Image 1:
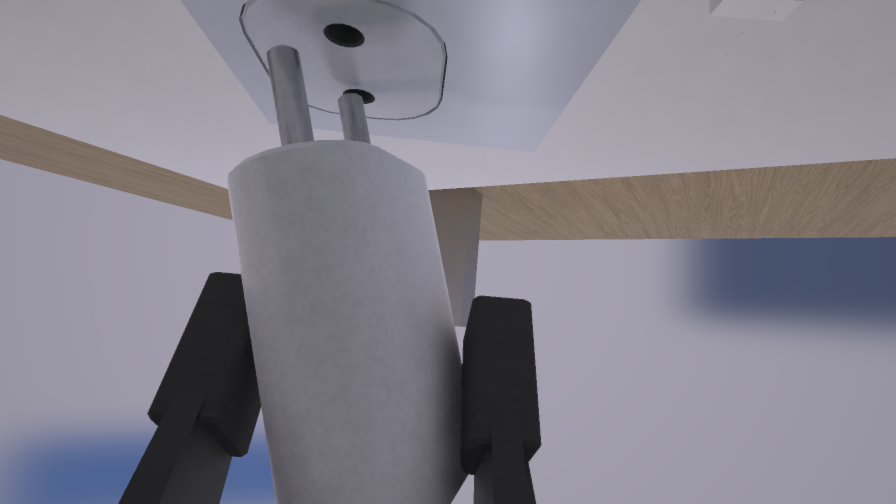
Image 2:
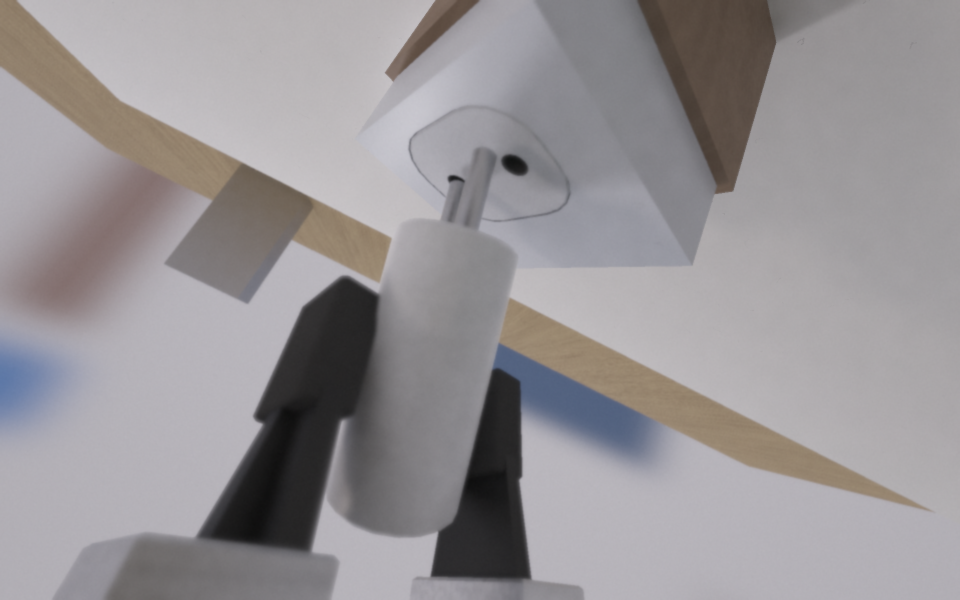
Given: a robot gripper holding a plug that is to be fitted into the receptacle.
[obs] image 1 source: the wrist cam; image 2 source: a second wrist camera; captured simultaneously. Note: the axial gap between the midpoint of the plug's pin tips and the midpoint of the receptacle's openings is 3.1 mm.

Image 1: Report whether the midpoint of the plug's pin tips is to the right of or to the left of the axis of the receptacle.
left
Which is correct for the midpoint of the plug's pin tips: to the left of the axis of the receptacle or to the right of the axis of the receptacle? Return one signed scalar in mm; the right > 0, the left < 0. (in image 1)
-4.8
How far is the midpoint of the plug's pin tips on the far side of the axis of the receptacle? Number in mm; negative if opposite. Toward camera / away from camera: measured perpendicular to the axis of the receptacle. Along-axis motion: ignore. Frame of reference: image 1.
-1.4
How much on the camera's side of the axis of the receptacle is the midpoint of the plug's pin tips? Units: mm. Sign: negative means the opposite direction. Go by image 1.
1.4
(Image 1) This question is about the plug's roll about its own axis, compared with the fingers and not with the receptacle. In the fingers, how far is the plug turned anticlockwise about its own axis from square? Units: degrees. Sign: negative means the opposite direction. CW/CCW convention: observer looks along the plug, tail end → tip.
20
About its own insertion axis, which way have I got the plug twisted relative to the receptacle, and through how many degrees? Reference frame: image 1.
Counterclockwise, through 22 degrees.
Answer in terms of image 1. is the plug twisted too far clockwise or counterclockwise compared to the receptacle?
counterclockwise
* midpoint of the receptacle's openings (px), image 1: [352, 69]
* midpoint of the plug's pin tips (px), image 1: [320, 76]
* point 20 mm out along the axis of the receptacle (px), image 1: [337, 188]
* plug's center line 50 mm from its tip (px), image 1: [376, 398]
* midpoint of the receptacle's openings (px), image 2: [484, 175]
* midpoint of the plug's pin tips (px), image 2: [471, 169]
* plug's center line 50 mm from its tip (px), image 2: [407, 413]
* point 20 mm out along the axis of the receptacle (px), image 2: [443, 251]
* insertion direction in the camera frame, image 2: [0.42, -0.87, 0.27]
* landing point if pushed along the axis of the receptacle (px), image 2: [477, 158]
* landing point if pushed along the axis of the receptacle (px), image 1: [322, 58]
